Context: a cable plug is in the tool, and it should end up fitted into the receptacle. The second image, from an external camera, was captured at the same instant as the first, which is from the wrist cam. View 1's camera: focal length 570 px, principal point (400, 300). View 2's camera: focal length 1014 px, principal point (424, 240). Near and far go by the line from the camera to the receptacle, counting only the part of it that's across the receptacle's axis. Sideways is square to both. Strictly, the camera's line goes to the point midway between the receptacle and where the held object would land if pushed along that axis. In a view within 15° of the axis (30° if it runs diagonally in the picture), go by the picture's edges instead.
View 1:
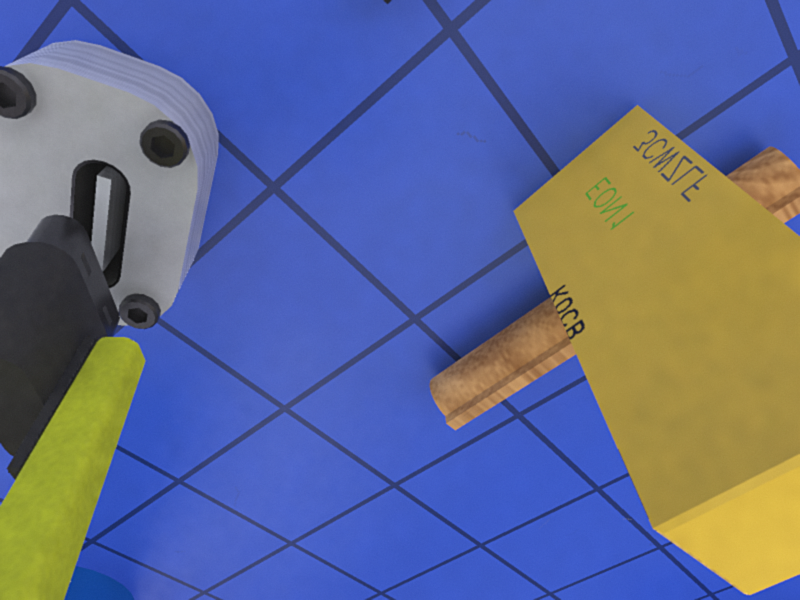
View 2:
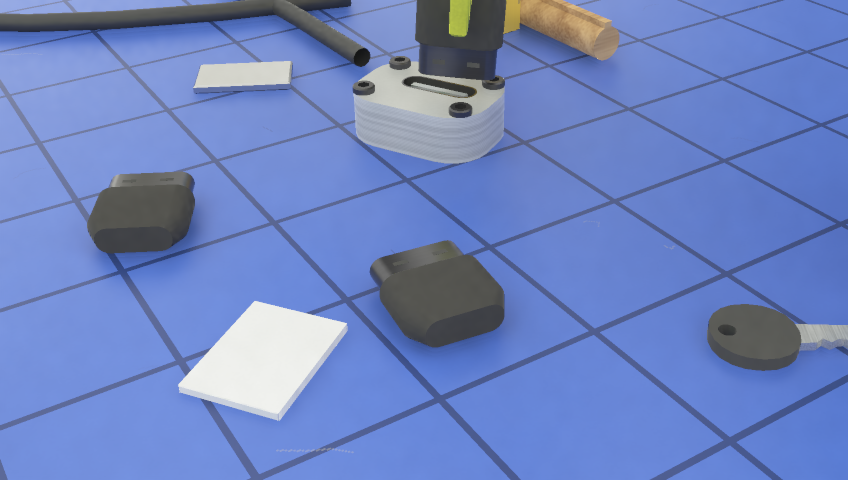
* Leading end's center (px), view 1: (81, 276)
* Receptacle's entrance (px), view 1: (97, 229)
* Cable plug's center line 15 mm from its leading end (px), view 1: (51, 338)
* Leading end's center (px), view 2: (456, 74)
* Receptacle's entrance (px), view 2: (438, 86)
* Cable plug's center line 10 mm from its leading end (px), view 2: (458, 41)
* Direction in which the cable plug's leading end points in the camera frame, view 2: [-0.05, 0.89, 0.46]
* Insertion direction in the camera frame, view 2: [0.02, 0.84, 0.55]
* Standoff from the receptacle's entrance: 5 mm
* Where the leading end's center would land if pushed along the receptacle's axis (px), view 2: (456, 90)
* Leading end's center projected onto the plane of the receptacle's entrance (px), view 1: (94, 258)

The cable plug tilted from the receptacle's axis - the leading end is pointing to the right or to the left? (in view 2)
Left

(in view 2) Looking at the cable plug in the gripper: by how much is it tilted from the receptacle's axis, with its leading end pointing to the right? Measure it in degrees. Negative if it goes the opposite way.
-4

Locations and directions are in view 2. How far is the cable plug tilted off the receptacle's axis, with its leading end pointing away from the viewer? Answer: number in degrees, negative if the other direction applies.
-6

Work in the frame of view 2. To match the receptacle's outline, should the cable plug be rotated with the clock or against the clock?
with

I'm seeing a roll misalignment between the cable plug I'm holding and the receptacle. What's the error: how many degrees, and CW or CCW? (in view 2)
21° CCW

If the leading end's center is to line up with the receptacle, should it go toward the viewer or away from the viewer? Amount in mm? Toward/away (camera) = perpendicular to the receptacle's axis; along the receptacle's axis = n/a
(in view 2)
3 mm away

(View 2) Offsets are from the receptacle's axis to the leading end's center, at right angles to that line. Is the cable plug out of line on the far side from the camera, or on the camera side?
On the camera side, 3 mm.

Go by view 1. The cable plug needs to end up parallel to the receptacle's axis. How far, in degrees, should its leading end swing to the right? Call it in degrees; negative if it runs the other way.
7

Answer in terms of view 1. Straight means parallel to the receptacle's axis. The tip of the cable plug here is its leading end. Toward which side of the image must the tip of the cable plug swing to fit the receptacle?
Right
